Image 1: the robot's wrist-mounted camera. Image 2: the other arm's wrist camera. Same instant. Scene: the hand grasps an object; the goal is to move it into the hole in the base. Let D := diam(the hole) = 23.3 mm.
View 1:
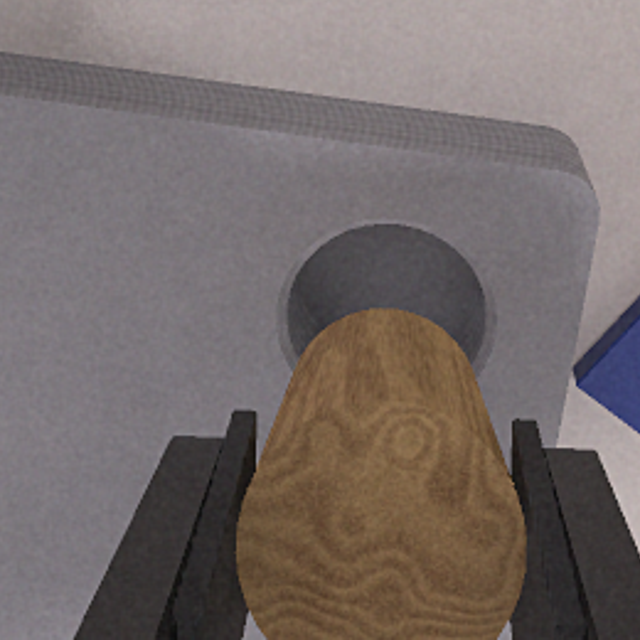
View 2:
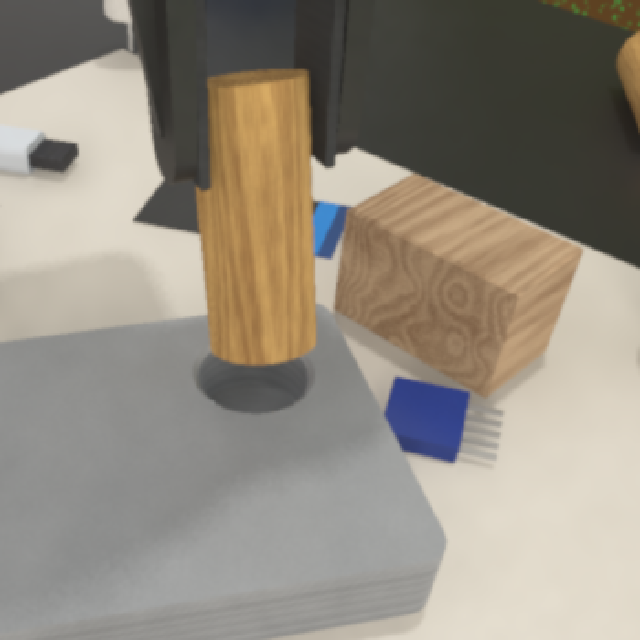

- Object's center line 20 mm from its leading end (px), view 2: (257, 243)
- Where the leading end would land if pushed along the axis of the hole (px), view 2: (260, 384)
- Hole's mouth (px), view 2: (253, 371)
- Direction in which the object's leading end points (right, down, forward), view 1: [0.01, 0.06, 1.00]
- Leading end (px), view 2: (263, 342)

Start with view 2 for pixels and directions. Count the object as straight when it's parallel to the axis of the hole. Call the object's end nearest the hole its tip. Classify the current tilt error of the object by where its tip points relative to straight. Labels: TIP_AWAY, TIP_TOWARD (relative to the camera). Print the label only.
TIP_TOWARD

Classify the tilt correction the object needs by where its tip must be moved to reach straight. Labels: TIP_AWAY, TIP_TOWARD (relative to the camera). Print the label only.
TIP_AWAY
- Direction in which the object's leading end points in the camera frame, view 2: [0.11, 0.88, 0.47]

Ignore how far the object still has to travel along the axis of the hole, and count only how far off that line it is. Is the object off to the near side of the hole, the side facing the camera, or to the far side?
near

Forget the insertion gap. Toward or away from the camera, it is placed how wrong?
Too much toward the camera
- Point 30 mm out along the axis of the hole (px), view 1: (382, 466)
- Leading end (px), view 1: (383, 405)
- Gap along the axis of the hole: 11.2 mm
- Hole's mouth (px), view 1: (386, 321)
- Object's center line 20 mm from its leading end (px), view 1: (382, 450)

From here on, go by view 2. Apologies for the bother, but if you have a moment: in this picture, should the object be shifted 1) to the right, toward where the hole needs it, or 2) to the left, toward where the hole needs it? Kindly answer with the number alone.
2

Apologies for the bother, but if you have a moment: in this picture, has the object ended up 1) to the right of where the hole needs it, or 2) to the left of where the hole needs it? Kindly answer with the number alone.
1

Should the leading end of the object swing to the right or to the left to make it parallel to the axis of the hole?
Left
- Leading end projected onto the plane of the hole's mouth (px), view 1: (385, 356)
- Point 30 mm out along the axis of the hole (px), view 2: (260, 249)
